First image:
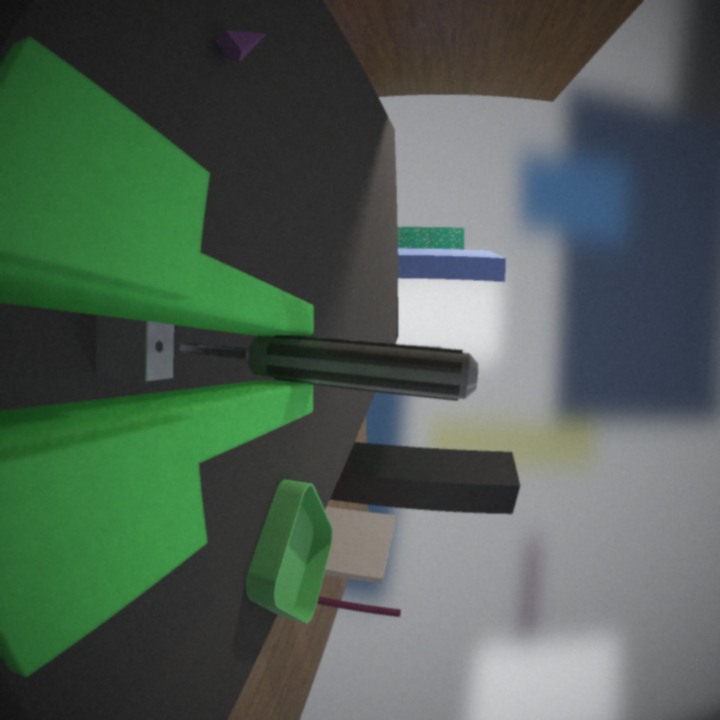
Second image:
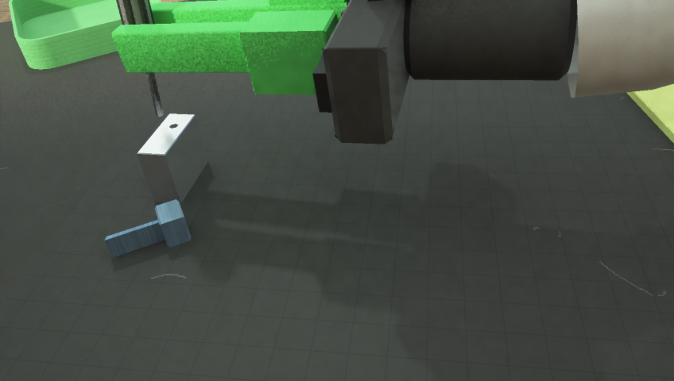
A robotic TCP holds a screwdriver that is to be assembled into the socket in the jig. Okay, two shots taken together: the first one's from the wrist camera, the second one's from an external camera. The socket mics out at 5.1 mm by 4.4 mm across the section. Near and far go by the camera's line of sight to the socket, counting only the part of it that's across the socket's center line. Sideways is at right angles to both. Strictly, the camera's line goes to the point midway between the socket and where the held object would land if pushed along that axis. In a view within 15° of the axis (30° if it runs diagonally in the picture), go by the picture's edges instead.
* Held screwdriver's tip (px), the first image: [182, 347]
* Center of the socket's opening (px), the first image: [159, 346]
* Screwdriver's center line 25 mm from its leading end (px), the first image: [231, 352]
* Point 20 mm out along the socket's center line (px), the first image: [197, 347]
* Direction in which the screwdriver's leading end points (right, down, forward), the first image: [-0.96, -0.09, 0.26]
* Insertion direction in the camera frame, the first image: [-0.98, -0.04, 0.21]
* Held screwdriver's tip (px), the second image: [160, 115]
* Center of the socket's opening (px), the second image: [173, 125]
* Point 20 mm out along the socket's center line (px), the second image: [164, 94]
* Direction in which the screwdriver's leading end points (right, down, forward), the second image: [0.02, 0.80, 0.60]
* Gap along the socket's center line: 6.6 mm
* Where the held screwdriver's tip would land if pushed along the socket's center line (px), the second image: [163, 125]
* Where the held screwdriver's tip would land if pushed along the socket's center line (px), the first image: [170, 346]

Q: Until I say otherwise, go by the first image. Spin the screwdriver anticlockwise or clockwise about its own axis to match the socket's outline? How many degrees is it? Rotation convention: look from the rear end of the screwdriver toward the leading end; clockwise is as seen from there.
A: Hard to tell from this view: somewhere between 27.0° clockwise and 6.0° anticlockwise. A closer look or another angle would help.

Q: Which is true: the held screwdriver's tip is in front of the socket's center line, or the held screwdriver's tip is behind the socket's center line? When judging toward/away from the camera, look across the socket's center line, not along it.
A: Behind

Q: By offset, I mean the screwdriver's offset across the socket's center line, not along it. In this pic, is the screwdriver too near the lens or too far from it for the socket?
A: Too far

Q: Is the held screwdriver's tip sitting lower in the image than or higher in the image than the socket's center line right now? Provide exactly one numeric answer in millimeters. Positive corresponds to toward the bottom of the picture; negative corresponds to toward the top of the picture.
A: 0.0

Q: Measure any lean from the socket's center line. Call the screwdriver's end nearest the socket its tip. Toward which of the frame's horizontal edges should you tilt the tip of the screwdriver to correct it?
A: Toward the bottom edge

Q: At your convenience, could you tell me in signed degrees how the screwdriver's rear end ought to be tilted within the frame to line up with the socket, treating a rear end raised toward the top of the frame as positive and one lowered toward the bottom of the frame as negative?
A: +2.7°
